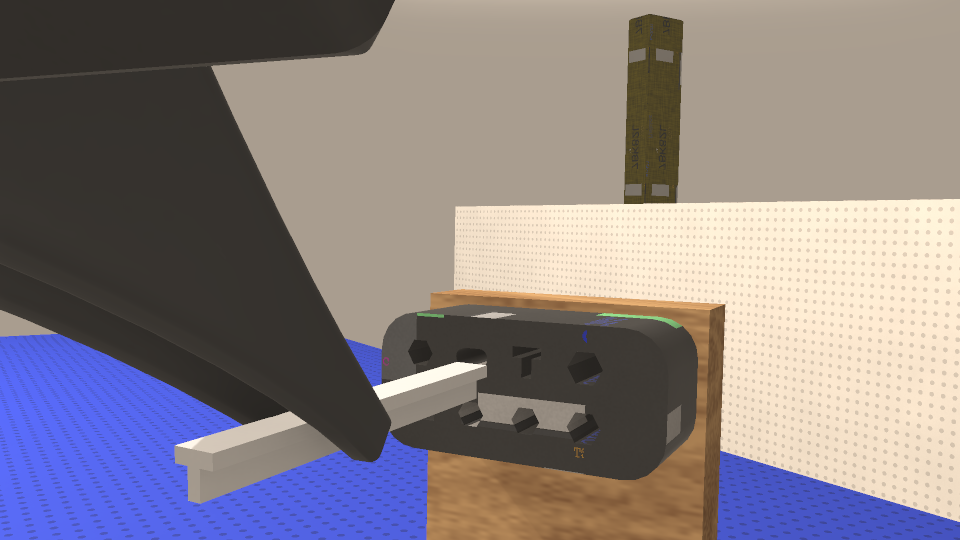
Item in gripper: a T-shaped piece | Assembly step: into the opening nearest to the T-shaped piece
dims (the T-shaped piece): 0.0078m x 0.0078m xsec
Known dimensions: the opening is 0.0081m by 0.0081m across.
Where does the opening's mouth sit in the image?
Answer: x=526, y=362
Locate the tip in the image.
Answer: x=471, y=380
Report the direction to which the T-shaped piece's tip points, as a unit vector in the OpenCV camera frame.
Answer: [0.49, -0.06, 0.87]
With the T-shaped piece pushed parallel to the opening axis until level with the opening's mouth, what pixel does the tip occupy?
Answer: x=526, y=362
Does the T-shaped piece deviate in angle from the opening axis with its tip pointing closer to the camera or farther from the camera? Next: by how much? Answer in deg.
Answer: closer, 3.2°
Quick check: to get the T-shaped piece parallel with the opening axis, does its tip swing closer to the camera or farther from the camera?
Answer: farther
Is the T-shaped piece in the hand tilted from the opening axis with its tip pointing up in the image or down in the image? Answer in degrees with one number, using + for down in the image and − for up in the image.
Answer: -0.2
